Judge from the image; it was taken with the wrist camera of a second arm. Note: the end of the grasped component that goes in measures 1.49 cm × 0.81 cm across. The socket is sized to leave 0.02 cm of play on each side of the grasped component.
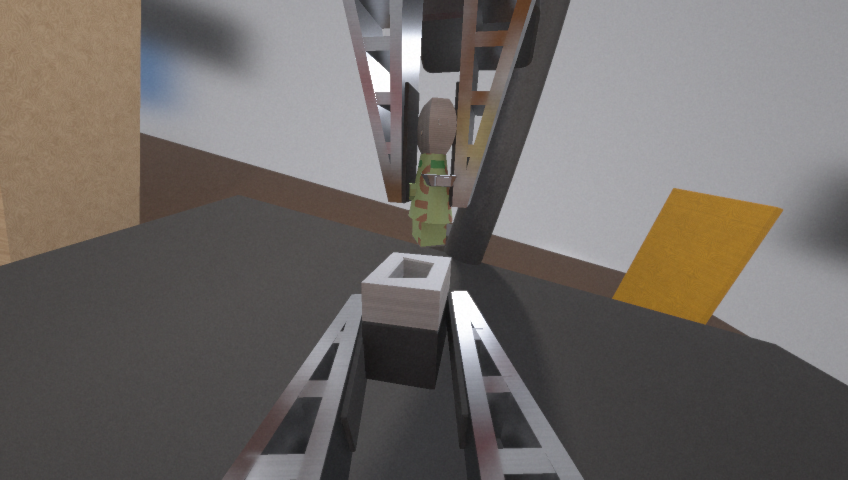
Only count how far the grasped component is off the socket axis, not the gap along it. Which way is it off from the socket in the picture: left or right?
Right
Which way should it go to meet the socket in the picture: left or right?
Left
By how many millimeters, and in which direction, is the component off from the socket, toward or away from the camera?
20.9 mm away from the camera
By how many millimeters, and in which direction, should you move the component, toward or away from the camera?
20.9 mm toward the camera
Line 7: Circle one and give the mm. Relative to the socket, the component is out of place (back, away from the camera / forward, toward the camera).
Back, away from the camera, 20.9 mm
